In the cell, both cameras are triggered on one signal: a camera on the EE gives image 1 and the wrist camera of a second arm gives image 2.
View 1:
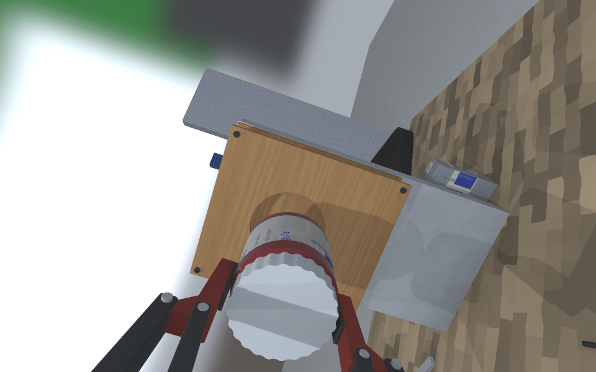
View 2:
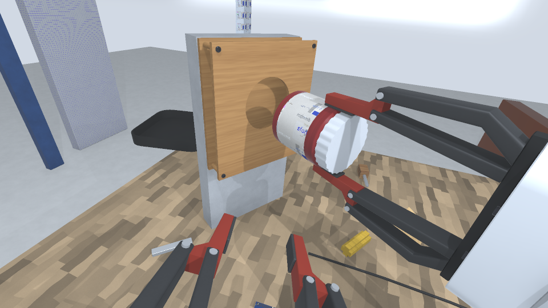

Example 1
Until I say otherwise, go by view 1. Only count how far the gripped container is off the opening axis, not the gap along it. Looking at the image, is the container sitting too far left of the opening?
No
